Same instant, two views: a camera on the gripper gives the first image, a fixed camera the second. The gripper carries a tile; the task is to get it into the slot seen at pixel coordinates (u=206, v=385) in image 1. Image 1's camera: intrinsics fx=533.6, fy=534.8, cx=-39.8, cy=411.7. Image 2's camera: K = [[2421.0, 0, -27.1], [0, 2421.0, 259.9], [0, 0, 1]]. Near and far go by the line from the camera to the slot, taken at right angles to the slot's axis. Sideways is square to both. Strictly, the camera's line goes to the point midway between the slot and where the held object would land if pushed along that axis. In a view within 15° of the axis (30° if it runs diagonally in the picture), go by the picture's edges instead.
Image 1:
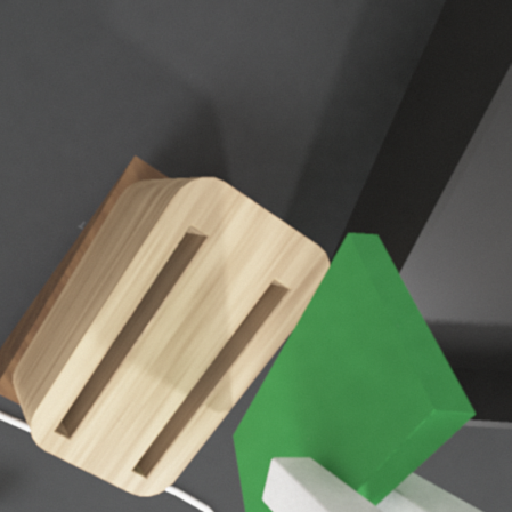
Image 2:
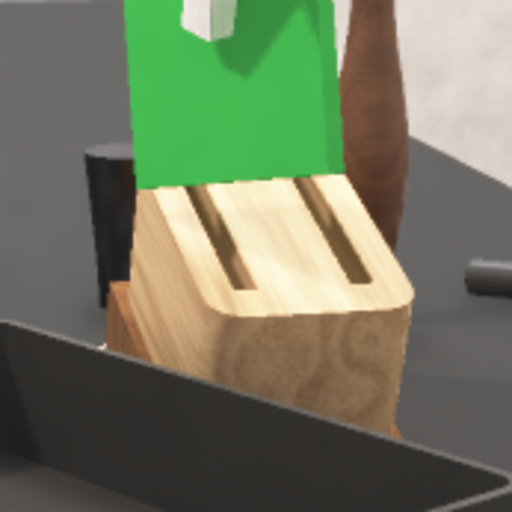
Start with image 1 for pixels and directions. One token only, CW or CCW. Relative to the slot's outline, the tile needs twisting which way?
CW

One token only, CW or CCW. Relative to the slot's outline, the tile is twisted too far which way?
CCW

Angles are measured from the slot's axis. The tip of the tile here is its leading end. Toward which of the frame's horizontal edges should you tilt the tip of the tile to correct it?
Toward the bottom edge

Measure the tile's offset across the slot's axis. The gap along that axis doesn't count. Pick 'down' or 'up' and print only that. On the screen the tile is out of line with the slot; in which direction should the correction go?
down

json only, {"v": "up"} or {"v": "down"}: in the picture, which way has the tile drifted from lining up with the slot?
{"v": "up"}

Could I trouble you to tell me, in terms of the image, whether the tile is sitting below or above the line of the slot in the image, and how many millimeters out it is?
Above, 18.0 mm
